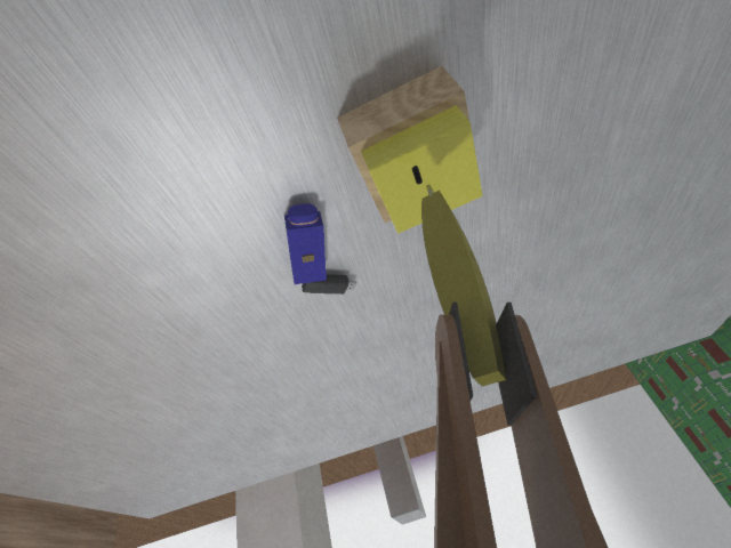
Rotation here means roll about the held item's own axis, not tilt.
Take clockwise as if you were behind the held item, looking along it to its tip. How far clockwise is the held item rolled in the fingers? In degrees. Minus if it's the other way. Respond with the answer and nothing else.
-30
